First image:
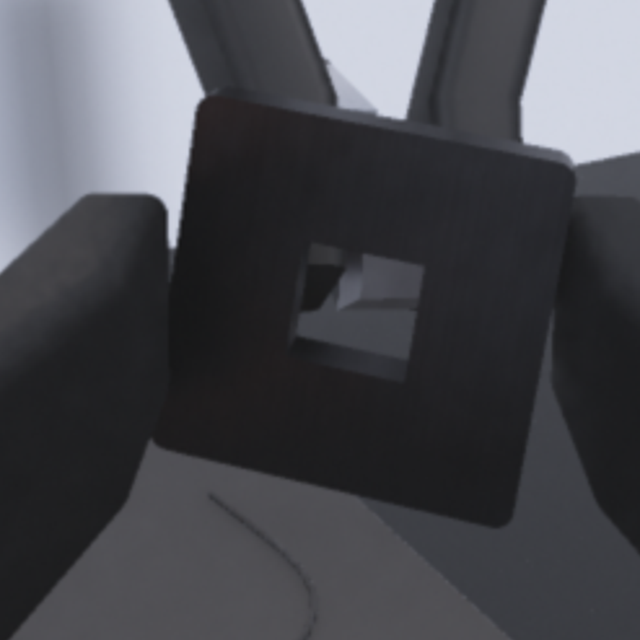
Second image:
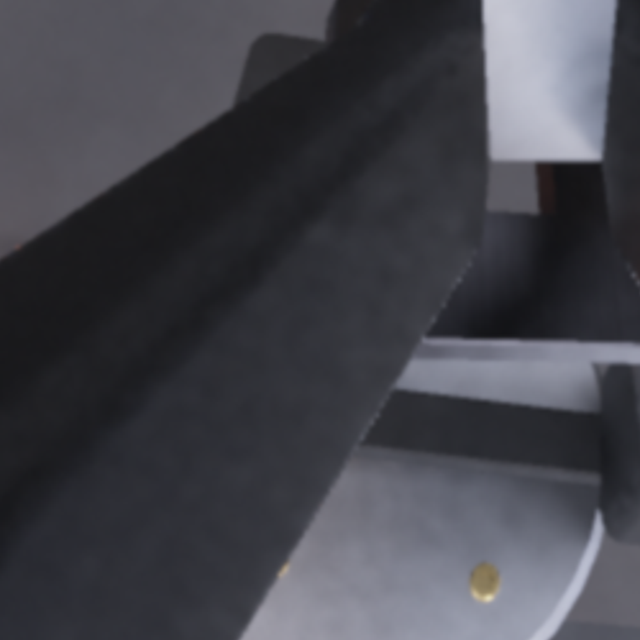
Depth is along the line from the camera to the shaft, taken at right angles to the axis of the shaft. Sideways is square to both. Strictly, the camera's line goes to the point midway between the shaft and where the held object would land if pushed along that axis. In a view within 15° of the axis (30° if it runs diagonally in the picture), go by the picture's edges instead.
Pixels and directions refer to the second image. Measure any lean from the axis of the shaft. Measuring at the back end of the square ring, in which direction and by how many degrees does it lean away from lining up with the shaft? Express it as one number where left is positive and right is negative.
+20°
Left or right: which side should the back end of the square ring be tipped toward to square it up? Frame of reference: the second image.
Right
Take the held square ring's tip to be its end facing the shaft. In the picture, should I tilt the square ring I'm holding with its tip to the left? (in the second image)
Yes
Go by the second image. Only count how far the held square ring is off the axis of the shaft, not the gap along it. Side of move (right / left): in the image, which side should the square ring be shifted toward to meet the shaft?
Right
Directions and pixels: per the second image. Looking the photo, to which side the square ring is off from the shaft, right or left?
Left
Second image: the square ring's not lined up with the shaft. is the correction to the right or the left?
to the right
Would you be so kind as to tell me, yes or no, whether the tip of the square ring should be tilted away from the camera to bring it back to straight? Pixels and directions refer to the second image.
Yes
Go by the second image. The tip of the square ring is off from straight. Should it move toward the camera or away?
away
